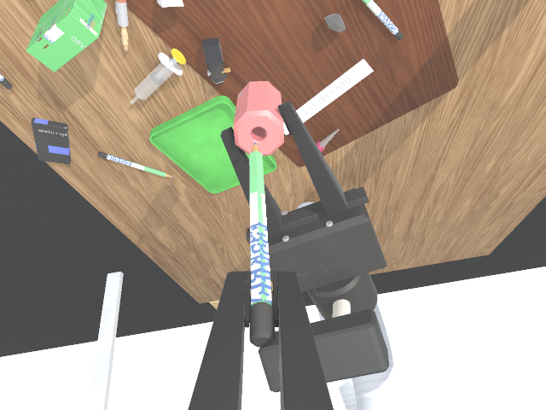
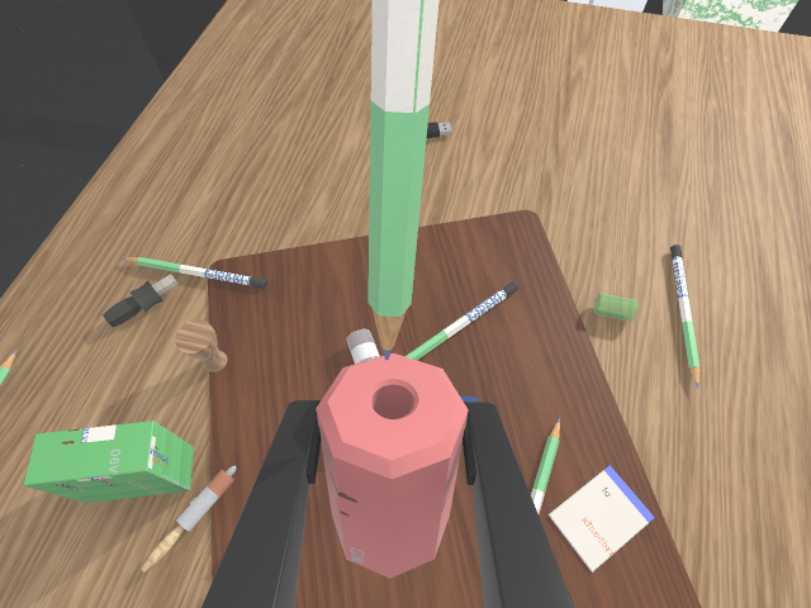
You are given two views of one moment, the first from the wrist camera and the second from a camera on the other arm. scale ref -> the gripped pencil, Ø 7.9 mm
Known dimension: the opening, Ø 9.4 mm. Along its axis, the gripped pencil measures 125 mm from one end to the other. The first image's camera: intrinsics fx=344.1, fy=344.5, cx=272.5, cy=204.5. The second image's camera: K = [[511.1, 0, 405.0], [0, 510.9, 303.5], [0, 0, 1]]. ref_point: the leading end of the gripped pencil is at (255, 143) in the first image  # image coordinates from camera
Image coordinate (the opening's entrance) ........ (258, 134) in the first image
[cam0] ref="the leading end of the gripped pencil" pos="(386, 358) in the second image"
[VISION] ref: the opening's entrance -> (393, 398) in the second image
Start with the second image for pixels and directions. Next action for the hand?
Shift the gripped pencil 1.4 mm right and 1.3 mm to the near side. Then guide it straight in.
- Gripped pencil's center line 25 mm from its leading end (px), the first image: (256, 166)
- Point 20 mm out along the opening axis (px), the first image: (258, 151)
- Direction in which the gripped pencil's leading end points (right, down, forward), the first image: [-0.06, -0.63, 0.78]
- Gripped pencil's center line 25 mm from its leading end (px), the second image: (391, 262)
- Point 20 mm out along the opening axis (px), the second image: (394, 334)
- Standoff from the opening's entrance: 11.5 mm
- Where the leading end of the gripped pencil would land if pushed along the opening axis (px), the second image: (386, 393)
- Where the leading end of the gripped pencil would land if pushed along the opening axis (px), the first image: (255, 133)
